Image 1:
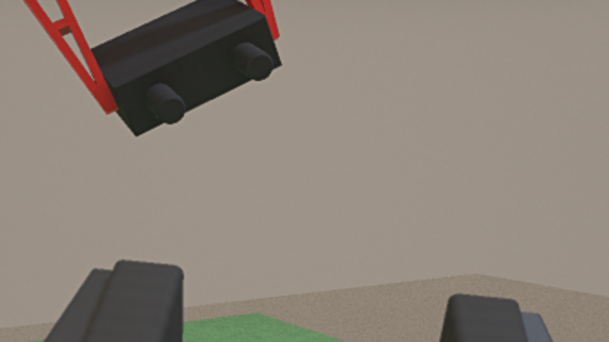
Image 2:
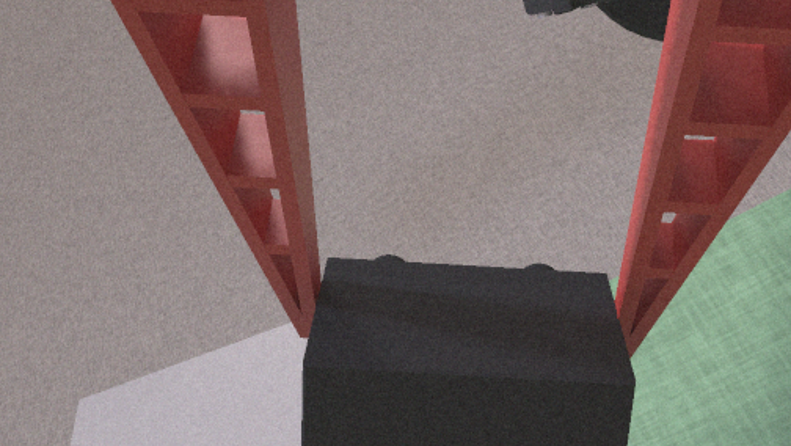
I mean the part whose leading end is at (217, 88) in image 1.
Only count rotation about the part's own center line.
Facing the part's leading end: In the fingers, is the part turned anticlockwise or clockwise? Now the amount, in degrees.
anticlockwise, 1°
